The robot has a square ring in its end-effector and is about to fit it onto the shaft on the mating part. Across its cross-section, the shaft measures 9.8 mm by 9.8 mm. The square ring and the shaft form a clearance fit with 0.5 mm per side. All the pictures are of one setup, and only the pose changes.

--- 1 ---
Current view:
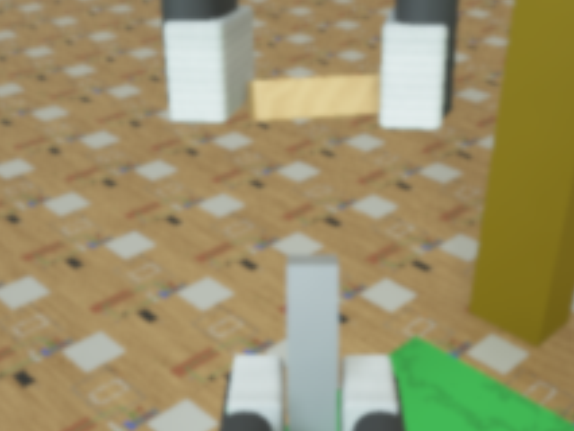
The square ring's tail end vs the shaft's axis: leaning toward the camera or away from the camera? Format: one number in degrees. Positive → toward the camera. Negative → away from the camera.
0
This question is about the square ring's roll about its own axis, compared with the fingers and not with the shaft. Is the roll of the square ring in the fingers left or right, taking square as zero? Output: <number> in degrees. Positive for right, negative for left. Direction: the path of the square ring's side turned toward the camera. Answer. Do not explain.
16
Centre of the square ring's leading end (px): (312,114)

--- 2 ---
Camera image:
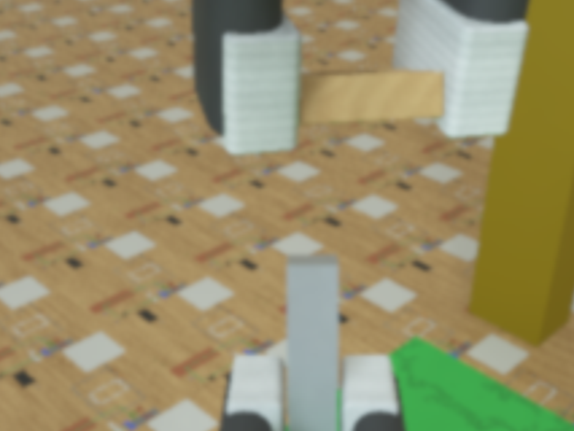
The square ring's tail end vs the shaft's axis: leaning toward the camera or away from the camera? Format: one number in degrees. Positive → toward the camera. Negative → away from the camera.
2
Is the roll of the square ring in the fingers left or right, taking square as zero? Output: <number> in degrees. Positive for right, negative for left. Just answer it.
0
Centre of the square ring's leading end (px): (349,115)
